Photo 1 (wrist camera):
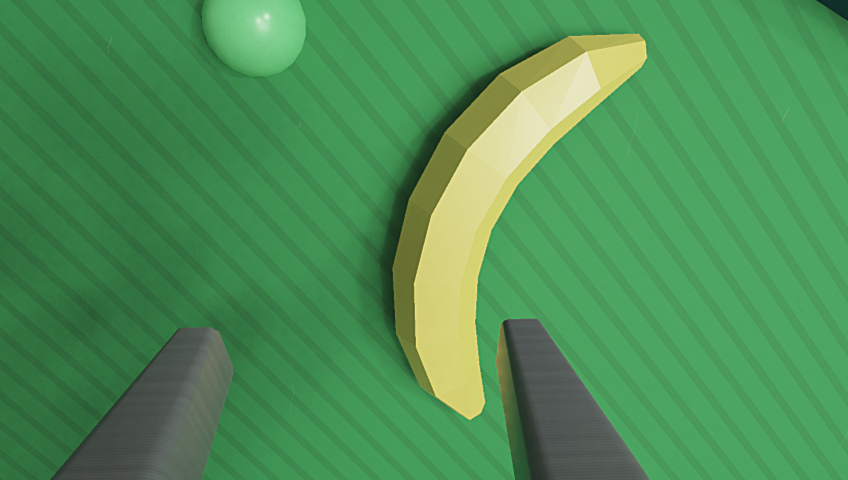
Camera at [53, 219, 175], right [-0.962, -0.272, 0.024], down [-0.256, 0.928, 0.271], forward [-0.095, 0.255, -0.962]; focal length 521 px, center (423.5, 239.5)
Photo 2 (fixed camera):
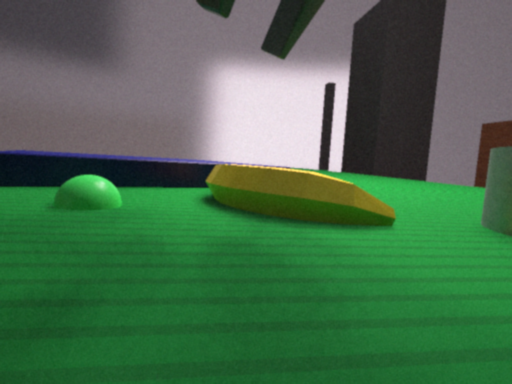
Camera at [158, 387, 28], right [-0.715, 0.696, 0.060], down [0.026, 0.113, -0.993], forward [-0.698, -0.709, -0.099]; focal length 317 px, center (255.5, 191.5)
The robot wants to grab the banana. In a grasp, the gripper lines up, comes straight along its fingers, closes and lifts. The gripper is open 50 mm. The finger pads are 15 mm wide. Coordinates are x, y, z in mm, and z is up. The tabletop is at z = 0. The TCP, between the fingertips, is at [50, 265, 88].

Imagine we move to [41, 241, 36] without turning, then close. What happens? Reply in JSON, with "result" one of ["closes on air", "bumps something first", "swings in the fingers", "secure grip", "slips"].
{"result": "closes on air"}

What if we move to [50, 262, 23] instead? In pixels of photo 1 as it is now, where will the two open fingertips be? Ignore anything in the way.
[301, 240] and [466, 236]

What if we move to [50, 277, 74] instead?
[237, 370] and [470, 364]

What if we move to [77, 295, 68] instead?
[116, 393] and [333, 387]

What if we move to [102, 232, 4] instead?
[169, 90] and [330, 87]

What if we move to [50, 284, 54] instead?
[258, 353] and [454, 347]

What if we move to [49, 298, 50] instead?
[256, 389] and [441, 383]

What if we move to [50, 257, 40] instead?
[292, 239] and [478, 235]

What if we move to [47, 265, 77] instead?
[259, 326] and [502, 319]
